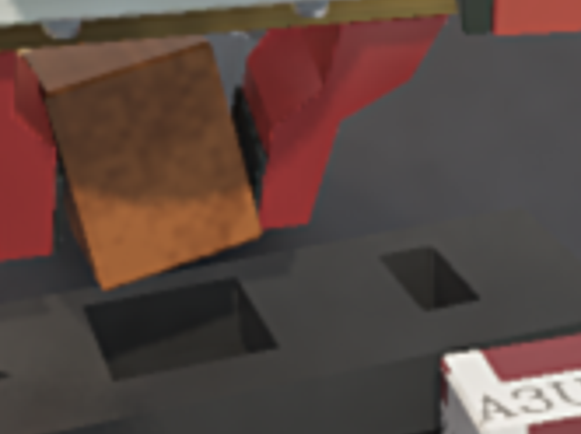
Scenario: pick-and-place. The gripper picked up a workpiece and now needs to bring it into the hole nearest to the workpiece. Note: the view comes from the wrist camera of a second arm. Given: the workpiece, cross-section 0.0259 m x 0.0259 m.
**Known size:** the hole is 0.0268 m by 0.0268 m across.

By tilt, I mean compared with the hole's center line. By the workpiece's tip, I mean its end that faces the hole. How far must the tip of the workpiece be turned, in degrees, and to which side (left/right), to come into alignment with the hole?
10 degrees, left
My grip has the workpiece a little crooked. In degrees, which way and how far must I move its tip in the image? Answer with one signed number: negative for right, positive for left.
10°
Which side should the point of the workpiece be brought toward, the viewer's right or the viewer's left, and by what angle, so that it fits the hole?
The viewer's left, 10°
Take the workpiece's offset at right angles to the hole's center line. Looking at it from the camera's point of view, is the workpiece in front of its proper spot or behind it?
behind
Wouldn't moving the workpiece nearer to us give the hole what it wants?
Yes
